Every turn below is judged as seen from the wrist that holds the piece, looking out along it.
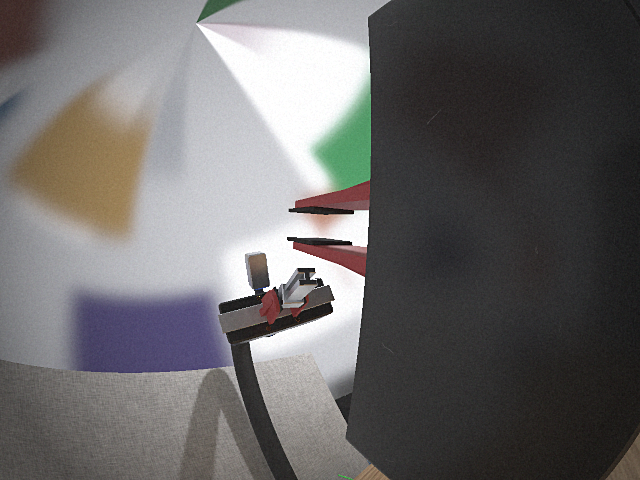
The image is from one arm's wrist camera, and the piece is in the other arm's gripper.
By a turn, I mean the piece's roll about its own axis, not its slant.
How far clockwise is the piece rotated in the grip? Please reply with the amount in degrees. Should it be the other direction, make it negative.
-14
